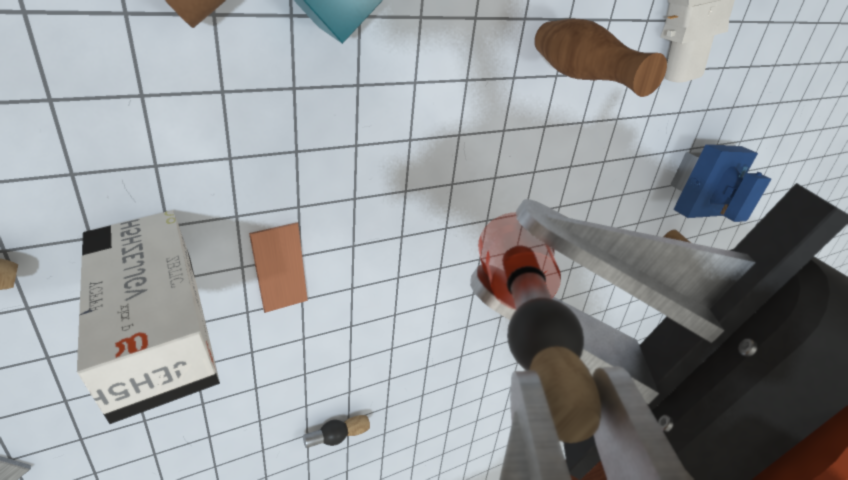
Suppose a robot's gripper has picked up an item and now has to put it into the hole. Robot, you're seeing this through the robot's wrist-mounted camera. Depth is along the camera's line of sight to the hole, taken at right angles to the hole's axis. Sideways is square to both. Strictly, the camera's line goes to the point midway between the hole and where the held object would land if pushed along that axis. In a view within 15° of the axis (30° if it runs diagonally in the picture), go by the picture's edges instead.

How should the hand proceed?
It's lined up and straight, so slide it straight in.
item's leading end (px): (528, 286)
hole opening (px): (526, 282)
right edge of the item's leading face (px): (544, 281)
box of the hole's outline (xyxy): [508, 267, 544, 297]
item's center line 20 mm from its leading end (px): (543, 331)
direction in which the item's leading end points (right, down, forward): [-0.01, -0.48, 0.87]
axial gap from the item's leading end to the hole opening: 2.0 mm
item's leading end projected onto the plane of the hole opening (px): (526, 282)
